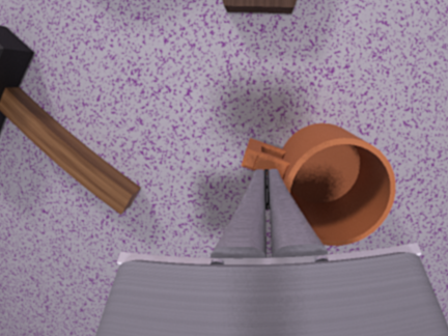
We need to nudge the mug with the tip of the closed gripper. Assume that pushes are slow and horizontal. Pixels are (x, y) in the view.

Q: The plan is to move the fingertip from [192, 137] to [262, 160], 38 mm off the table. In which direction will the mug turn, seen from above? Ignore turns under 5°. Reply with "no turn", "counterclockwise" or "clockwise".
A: no turn
